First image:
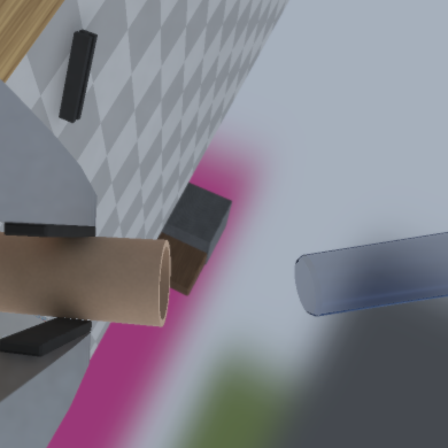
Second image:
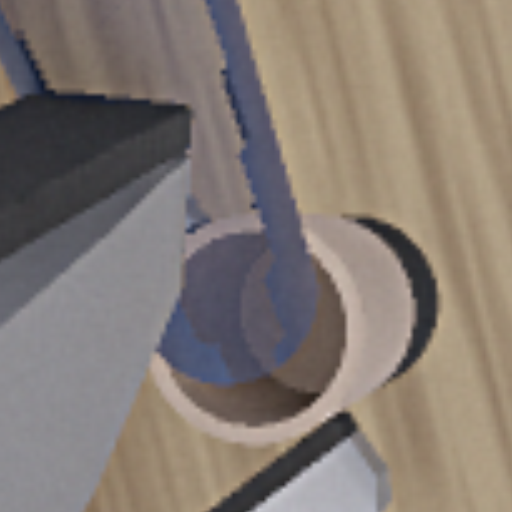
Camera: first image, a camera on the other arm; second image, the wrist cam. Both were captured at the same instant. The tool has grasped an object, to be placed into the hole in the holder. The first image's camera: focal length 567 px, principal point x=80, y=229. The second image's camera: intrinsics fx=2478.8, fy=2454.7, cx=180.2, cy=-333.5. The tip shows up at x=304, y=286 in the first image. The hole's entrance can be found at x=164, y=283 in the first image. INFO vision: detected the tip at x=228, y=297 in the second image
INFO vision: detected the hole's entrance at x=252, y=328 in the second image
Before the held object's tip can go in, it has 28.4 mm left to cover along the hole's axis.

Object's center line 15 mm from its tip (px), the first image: x=377, y=274
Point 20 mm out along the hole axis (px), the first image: x=262, y=289
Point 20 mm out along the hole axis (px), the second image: x=209, y=339
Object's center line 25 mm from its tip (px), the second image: x=184, y=189
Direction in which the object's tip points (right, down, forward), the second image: [0.13, 0.50, 0.86]
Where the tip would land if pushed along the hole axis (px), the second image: x=286, y=286
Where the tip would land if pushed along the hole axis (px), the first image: x=167, y=277

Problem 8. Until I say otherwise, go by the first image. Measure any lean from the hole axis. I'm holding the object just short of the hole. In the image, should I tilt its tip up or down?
Up

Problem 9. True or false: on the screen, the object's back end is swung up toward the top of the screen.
True

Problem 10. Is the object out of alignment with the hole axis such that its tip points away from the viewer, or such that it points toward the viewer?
Toward

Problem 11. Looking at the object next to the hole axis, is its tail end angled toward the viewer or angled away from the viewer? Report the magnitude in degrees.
11.9 degrees away

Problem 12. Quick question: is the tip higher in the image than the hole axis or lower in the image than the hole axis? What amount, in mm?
1 mm higher

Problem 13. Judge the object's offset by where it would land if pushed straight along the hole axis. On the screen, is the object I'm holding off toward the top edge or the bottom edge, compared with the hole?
top

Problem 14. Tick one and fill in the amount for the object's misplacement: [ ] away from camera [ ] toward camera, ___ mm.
Away from camera, 4 mm

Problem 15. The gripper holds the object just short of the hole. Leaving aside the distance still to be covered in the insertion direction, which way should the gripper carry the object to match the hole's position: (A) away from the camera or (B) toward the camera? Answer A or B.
B
